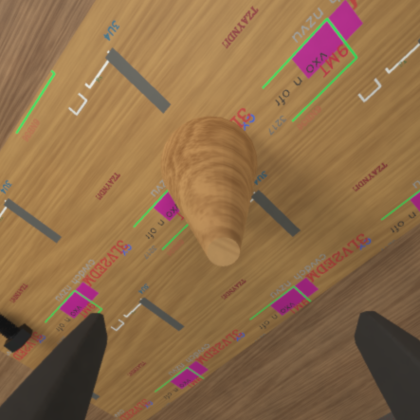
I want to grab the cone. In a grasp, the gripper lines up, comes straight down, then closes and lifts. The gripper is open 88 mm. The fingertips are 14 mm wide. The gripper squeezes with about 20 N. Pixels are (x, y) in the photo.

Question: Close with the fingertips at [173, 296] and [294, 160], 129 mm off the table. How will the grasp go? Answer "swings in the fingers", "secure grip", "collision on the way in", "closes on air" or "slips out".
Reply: secure grip
